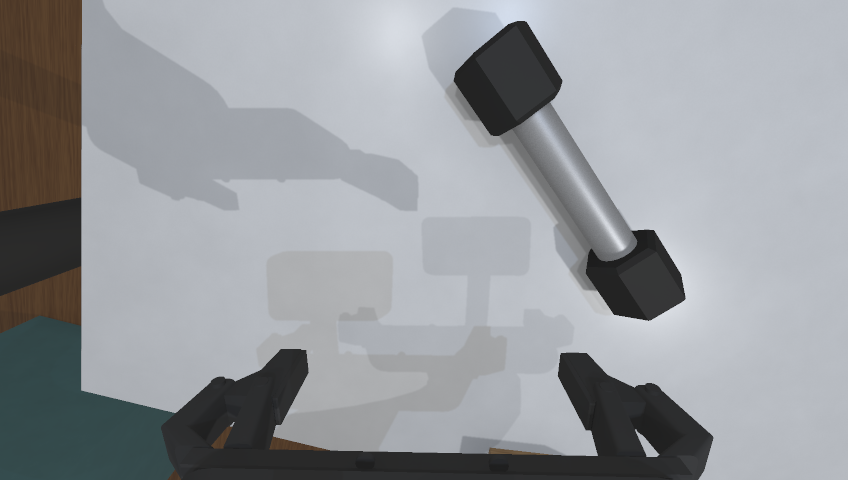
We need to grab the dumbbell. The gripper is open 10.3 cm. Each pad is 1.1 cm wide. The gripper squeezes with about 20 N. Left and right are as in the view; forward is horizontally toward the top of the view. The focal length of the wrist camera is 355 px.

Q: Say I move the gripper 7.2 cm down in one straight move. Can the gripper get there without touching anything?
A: Yes
